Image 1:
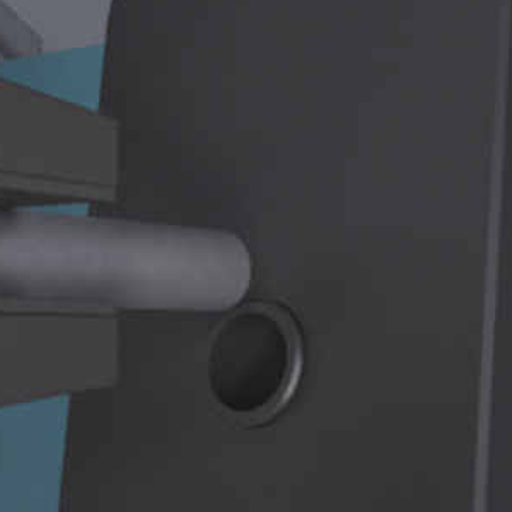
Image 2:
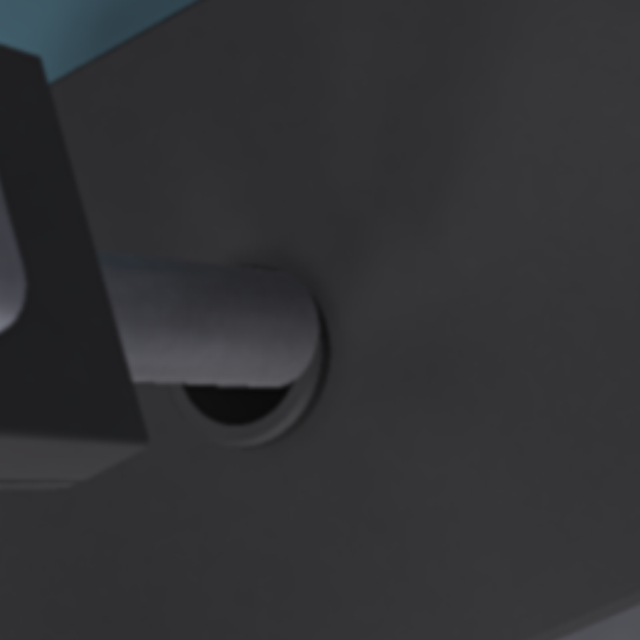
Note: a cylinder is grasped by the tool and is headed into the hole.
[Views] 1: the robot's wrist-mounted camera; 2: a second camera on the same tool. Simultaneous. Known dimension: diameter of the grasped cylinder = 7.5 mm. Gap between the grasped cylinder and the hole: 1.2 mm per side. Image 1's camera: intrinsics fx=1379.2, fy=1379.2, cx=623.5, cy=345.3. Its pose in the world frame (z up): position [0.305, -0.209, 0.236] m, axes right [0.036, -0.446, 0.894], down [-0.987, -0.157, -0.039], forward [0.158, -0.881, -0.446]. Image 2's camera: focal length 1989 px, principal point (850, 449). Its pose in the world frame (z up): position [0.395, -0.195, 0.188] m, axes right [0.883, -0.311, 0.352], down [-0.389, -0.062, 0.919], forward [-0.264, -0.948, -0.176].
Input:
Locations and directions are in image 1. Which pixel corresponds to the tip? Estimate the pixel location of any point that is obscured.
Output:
(227, 271)

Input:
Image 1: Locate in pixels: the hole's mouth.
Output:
(247, 361)

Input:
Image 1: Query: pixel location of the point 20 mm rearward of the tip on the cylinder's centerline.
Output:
(53, 259)

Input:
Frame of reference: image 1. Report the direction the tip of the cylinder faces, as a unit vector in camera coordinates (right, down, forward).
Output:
[0.45, 0.00, 0.90]

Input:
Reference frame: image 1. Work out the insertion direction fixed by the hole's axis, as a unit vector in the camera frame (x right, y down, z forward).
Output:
[0.45, 0.16, 0.88]

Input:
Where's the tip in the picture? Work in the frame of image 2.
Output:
(285, 329)

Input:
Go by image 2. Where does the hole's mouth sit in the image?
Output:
(238, 354)

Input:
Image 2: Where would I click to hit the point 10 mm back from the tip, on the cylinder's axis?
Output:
(169, 320)

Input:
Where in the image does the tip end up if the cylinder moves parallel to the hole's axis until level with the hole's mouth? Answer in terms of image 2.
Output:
(337, 340)

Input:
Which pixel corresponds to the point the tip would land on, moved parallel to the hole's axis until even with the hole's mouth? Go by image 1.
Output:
(271, 284)

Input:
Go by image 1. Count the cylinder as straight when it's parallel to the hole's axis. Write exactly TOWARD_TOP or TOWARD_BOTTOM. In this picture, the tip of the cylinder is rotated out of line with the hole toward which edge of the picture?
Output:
TOWARD_TOP

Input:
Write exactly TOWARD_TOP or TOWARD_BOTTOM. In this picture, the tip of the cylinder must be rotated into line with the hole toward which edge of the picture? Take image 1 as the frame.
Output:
TOWARD_BOTTOM

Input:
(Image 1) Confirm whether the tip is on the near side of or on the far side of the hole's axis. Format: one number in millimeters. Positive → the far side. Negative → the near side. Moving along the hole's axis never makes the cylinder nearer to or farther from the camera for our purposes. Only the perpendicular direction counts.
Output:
0

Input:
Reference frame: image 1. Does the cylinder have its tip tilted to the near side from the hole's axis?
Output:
No

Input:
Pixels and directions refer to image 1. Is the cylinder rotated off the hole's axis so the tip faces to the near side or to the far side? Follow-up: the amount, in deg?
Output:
Far side, 2°
